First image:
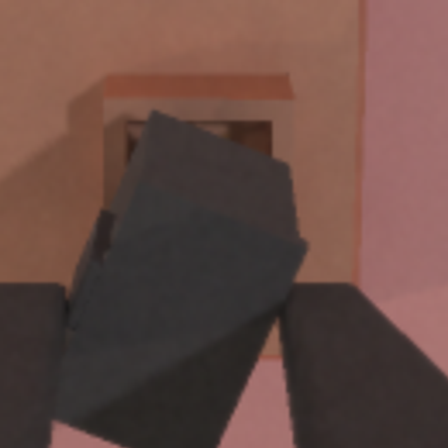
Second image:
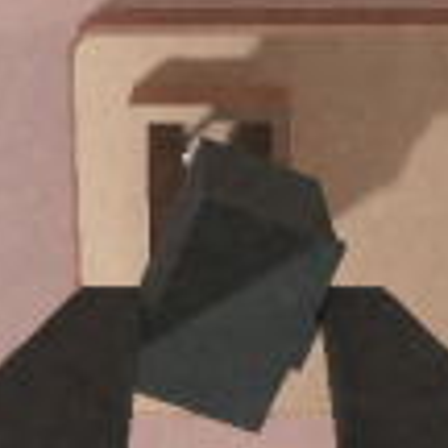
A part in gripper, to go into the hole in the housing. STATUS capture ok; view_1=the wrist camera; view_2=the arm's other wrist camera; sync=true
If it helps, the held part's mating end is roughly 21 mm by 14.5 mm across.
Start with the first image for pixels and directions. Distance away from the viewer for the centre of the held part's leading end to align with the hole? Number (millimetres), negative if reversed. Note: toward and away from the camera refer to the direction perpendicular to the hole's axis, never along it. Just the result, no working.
1.4
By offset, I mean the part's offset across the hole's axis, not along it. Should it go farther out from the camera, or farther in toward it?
Farther out from the camera, 1.4 mm.
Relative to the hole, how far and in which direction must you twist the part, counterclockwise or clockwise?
Twist it 22° counterclockwise.
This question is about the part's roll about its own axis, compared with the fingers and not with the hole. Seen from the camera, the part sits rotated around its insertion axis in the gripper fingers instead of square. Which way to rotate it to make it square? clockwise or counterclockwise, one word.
counterclockwise
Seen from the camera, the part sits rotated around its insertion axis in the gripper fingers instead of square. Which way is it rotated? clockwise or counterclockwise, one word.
clockwise
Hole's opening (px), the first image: (198, 220)
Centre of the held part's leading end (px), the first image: (179, 229)
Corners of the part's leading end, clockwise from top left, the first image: (151, 107), (289, 163), (206, 348), (72, 294)
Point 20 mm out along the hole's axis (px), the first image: (202, 302)
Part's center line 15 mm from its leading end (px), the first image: (175, 292)
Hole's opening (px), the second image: (209, 208)
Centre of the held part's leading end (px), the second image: (225, 236)
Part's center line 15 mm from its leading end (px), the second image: (229, 287)
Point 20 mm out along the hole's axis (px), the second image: (207, 271)
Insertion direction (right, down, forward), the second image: [0.00, -0.20, 0.98]
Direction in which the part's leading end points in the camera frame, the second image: [-0.03, -0.20, 0.98]
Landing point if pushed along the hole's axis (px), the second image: (226, 218)
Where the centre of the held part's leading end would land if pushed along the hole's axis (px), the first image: (179, 208)
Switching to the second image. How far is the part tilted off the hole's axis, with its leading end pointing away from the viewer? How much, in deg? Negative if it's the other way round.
0
